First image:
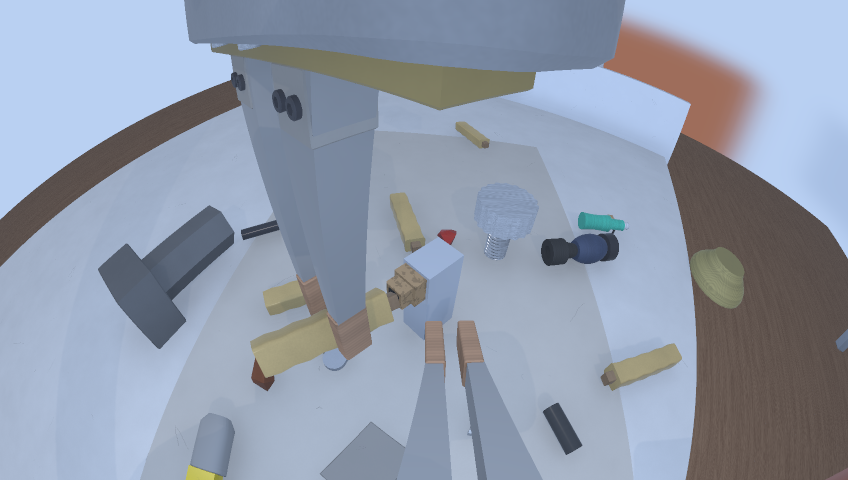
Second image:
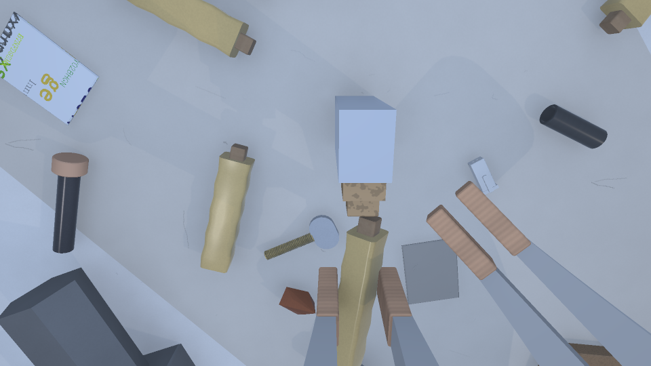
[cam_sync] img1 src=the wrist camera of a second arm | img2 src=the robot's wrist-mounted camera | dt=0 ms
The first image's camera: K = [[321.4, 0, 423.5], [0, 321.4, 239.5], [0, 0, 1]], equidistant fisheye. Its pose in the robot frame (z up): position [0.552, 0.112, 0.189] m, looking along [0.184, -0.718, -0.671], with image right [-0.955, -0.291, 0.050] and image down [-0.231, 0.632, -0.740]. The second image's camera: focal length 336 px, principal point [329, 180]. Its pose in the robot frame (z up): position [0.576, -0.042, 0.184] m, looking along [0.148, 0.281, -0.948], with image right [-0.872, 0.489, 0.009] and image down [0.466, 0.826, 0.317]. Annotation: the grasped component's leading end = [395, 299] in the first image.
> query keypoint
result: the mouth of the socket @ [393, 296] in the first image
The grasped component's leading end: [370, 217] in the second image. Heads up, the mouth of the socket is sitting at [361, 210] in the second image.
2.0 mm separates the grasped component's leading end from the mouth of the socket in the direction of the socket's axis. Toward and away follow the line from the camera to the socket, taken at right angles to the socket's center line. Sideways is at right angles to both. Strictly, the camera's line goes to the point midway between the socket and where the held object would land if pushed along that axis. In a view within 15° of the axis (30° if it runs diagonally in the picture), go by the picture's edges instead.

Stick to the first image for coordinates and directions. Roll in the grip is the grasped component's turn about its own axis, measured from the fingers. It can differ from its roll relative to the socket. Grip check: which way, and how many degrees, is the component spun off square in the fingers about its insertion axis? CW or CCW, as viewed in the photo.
CCW 31°

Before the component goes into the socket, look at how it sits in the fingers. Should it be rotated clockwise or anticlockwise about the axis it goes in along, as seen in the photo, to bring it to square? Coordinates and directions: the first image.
It should be rotated clockwise.

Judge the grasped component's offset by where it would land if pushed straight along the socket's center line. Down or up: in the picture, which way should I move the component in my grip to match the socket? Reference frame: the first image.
up

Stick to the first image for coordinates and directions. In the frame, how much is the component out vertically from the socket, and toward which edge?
1.9 mm, toward the bottom edge

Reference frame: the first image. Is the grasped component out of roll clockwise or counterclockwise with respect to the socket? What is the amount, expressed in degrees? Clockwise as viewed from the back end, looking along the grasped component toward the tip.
Counterclockwise, 32°

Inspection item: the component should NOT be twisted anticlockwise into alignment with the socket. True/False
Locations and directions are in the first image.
True

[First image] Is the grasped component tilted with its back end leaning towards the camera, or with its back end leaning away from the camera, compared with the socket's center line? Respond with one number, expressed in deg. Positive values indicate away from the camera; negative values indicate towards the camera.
1

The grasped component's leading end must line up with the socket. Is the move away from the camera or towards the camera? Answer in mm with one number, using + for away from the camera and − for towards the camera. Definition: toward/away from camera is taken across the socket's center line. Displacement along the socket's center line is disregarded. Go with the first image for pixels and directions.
4.1

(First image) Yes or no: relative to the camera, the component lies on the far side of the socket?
No

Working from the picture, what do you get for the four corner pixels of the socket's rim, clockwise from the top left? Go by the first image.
[388, 286], [399, 296], [399, 305], [388, 296]

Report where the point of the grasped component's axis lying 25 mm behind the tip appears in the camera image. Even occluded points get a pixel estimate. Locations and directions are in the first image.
[352, 318]

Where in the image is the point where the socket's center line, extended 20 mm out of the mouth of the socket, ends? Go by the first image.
[363, 316]

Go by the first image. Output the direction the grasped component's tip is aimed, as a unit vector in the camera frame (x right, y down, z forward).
[0.80, -0.31, 0.51]

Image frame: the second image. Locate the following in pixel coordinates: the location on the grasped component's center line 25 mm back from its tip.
[361, 270]

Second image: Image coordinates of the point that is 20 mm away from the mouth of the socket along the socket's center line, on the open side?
[360, 252]

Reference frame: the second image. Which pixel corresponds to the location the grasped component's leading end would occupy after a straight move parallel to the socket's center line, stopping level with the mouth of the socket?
[370, 213]

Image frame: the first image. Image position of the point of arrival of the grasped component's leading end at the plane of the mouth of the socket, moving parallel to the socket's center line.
[398, 297]
